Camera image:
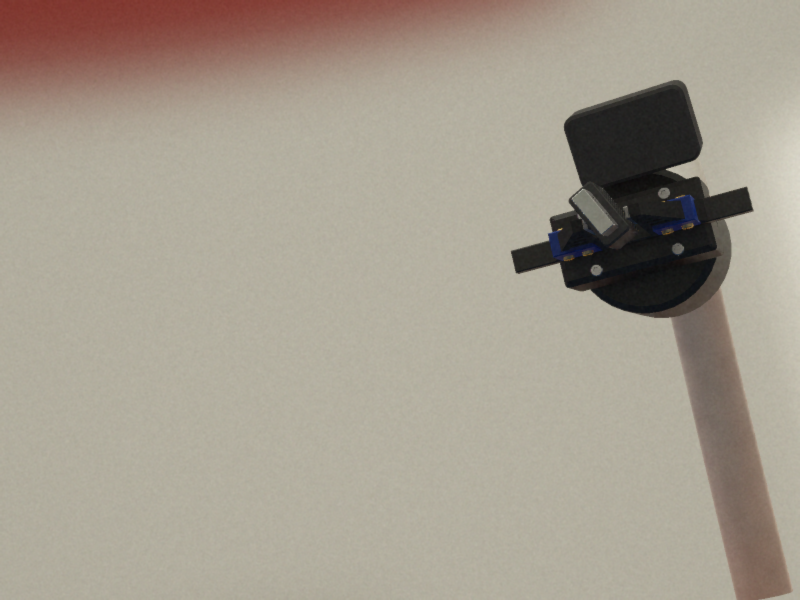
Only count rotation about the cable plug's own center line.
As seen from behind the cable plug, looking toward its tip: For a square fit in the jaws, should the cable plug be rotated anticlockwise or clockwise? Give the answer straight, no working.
Anticlockwise
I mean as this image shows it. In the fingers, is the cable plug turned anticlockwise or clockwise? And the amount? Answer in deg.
26° anticlockwise
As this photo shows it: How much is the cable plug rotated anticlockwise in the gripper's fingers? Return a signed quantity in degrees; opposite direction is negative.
26
